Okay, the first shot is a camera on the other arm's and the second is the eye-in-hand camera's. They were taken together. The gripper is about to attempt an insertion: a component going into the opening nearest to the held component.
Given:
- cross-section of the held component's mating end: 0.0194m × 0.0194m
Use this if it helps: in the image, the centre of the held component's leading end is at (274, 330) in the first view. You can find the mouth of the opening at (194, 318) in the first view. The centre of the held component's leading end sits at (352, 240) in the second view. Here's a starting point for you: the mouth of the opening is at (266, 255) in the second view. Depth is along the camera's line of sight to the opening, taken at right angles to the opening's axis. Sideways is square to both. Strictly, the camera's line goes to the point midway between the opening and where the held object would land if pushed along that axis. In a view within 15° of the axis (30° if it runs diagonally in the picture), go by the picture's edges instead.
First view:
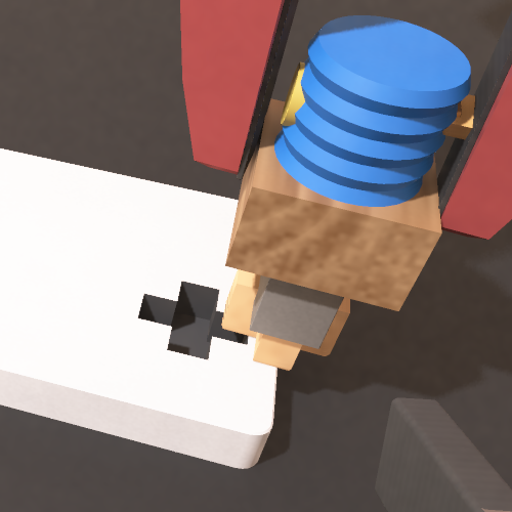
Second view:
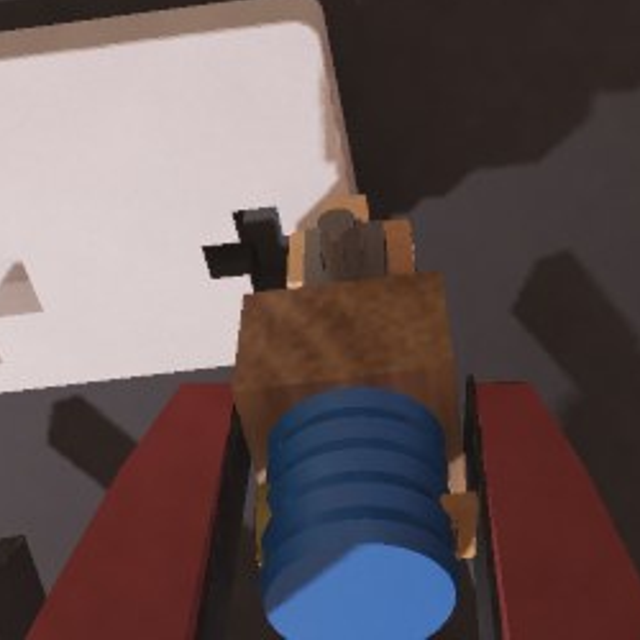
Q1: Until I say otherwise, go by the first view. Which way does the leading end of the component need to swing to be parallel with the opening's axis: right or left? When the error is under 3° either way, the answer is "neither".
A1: neither
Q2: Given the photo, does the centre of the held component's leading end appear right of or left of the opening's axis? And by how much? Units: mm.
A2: 14.3 mm right
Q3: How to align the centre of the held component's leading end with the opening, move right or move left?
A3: Left
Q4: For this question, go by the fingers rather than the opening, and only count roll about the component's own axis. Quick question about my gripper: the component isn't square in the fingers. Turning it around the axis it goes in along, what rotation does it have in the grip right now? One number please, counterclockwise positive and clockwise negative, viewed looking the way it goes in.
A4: 7°
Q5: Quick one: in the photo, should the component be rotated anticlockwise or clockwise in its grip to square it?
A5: It should be rotated clockwise in its grip.
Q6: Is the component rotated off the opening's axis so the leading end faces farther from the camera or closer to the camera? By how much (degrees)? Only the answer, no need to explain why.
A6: 1° farther
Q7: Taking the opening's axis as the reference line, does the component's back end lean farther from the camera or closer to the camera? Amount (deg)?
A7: 1° closer
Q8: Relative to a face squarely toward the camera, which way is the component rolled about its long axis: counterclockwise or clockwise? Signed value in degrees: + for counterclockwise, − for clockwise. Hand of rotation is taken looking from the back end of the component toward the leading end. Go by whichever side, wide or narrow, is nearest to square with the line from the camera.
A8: 10
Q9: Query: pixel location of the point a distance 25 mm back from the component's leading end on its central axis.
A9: (319, 224)
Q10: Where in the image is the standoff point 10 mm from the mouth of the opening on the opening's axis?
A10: (206, 277)
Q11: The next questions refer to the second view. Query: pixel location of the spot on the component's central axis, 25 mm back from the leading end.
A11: (355, 366)
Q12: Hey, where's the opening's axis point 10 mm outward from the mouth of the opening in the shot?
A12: (260, 300)
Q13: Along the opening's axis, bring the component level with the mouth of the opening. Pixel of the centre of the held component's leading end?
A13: (352, 238)
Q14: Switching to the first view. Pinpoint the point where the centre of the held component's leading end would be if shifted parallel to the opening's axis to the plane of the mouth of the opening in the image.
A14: (274, 332)
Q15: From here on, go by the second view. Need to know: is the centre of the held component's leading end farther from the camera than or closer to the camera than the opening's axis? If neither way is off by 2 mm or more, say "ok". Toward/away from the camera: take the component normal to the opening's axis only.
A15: Closer
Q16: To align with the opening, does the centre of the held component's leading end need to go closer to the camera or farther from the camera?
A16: Farther
